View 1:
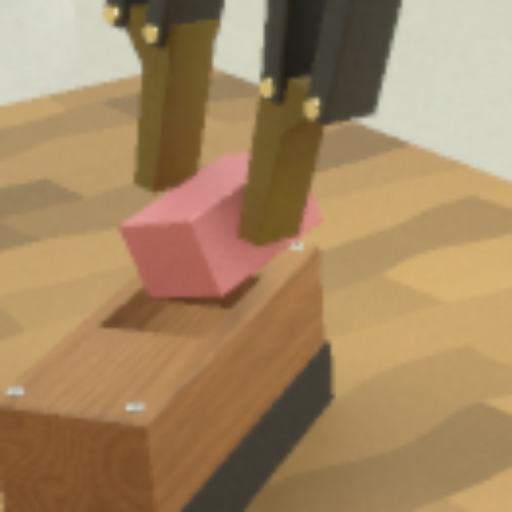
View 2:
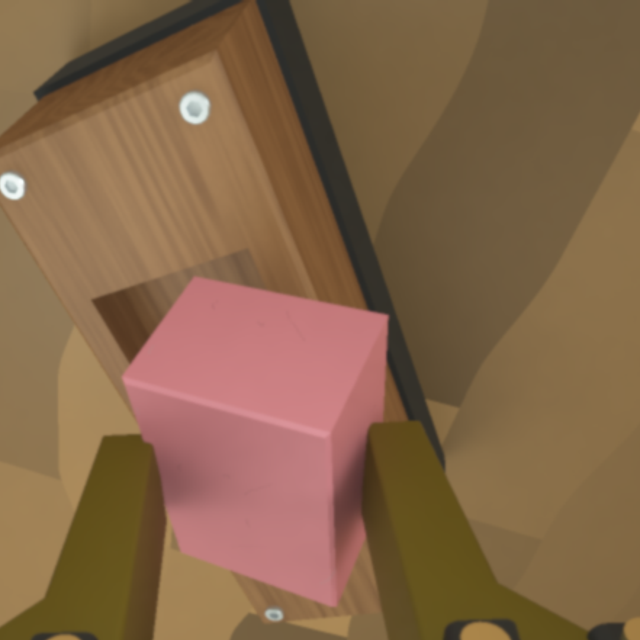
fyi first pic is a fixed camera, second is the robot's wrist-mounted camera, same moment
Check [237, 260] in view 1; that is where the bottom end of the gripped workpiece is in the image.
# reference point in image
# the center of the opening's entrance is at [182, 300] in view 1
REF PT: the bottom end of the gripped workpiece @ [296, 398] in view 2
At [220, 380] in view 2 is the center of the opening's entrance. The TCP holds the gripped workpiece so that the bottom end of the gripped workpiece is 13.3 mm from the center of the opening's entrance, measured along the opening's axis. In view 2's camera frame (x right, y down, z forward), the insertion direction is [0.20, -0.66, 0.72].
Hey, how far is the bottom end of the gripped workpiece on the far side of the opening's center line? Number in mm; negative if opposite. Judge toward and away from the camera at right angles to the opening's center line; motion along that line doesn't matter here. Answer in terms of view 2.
-11
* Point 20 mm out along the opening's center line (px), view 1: [176, 233]
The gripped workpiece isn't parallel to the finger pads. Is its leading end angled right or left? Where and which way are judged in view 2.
Right
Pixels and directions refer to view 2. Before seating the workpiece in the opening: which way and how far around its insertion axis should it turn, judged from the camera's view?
counterclockwise 20°
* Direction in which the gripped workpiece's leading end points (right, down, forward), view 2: [0.44, -0.73, 0.52]
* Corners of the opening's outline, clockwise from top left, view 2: [90, 299], [248, 248], [340, 454], [200, 480]
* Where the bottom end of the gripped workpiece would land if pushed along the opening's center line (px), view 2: [305, 351]
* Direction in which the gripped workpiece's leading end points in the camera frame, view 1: [0.33, 0.80, 0.50]
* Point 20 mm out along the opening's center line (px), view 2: [197, 452]
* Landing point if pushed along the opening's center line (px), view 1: [241, 304]
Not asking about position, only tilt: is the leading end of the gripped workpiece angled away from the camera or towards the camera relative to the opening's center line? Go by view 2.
Towards
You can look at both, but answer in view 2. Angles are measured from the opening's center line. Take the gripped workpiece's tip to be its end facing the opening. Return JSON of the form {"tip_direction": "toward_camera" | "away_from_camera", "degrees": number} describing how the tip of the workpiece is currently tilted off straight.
{"tip_direction": "toward_camera", "degrees": 14}
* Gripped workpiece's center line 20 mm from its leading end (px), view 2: [245, 493]
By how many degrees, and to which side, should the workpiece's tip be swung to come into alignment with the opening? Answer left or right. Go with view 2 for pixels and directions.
12 degrees, left
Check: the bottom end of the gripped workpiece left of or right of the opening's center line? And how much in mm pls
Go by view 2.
Right, 14 mm
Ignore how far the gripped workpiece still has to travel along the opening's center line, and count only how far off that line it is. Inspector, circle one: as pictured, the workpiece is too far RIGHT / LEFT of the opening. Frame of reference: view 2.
Right
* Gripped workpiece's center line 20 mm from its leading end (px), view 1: [210, 194]
